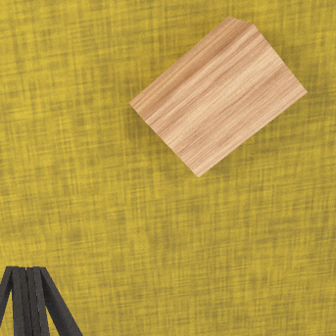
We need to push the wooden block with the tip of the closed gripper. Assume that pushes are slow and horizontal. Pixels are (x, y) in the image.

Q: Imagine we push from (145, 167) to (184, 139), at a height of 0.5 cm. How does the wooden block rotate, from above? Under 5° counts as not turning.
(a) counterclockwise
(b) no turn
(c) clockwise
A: a

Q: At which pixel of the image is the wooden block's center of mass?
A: (213, 97)
